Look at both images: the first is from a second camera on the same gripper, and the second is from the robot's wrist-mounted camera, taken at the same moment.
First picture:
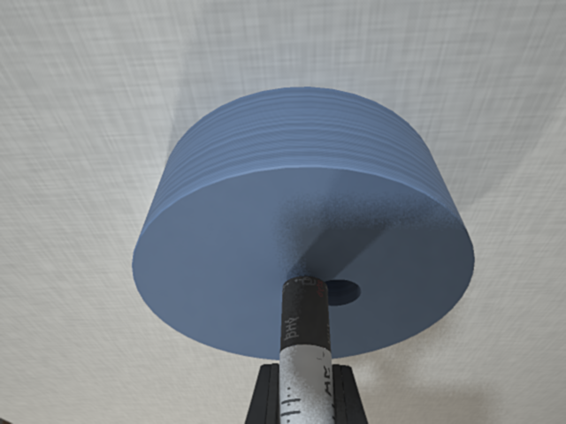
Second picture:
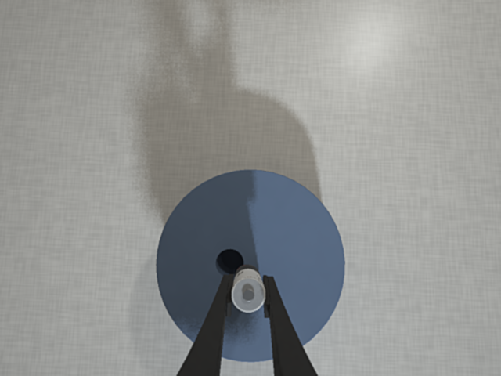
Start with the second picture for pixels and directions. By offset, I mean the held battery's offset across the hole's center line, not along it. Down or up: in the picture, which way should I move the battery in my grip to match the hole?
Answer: up
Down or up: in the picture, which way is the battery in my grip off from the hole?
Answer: down
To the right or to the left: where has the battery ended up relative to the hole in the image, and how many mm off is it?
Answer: To the right, 10.4 mm
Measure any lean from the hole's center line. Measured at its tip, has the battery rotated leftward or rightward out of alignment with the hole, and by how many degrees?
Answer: Leftward, 2°
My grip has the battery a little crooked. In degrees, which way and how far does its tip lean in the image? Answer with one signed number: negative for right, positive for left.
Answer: 2°
